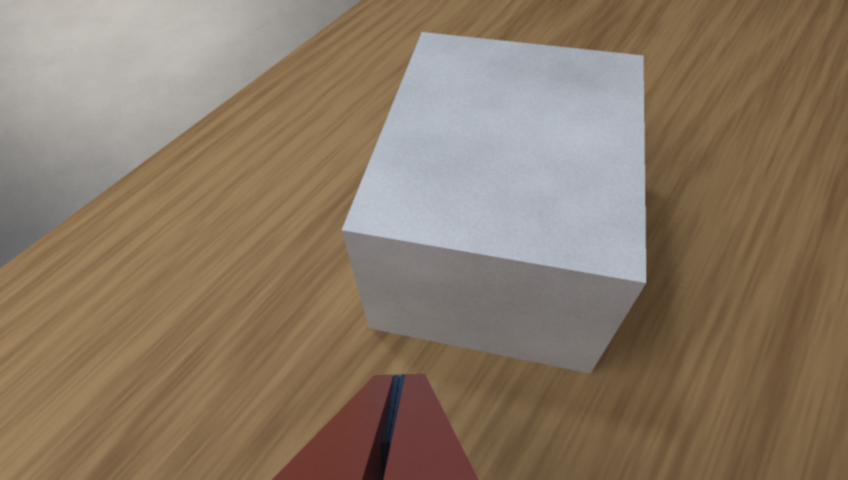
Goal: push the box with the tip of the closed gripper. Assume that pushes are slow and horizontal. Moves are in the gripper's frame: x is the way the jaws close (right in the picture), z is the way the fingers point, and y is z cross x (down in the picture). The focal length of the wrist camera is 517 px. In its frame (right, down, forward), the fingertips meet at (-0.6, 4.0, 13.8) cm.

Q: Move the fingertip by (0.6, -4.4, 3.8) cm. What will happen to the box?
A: It slides, and turns clockwise by about 15° (seen from above).
